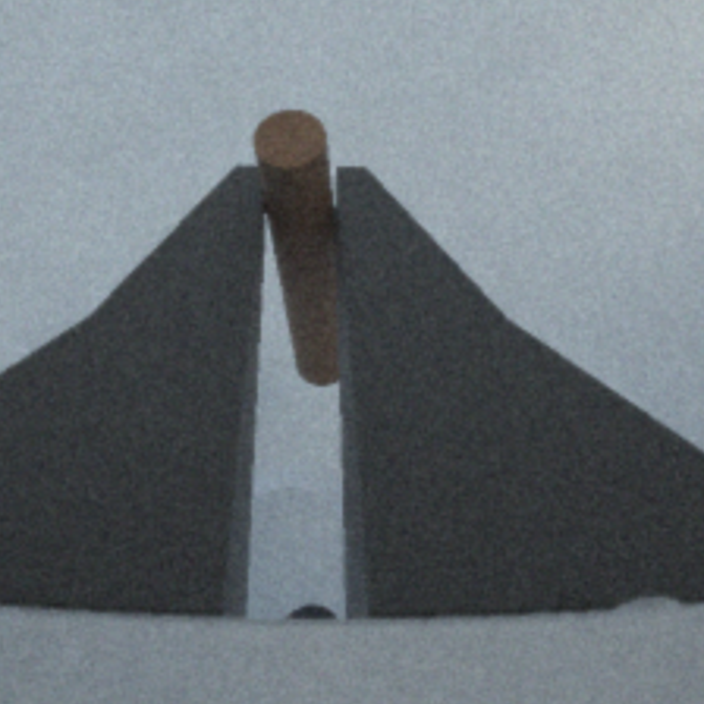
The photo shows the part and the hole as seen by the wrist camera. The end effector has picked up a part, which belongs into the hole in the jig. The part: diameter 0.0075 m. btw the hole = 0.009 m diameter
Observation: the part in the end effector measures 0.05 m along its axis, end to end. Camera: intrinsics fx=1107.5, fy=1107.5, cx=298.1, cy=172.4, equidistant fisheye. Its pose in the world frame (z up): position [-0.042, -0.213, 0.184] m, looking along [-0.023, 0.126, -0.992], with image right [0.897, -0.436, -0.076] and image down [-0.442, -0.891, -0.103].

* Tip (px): (322, 362)
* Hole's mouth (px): (312, 633)
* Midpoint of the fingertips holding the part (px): (300, 194)
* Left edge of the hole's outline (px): (282, 633)
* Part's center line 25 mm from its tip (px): (308, 268)
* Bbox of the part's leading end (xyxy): [295, 338, 349, 386]
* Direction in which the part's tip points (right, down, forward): [0.08, 0.59, 0.80]
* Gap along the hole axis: 0.0055 m
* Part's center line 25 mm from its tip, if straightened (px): (310, 376)
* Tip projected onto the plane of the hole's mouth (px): (324, 359)
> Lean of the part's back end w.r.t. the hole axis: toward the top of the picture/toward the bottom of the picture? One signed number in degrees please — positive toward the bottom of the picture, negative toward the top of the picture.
-30
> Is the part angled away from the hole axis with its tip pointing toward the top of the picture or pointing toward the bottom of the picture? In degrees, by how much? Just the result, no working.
Down, 30°
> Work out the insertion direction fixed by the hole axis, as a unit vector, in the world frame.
[0.00, 0.00, -1.00]
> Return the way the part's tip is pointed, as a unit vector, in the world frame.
[-0.20, -0.46, -0.86]
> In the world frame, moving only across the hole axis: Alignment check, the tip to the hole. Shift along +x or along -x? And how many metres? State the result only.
-x, 0.0195 m
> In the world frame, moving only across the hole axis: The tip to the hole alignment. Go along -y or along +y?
-y
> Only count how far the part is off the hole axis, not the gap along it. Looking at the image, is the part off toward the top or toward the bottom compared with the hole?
It's off toward the top of the image.
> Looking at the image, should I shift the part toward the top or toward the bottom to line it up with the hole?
Shift it toward the bottom of the image.
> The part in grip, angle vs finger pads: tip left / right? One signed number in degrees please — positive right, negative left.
+5
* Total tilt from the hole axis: 30°
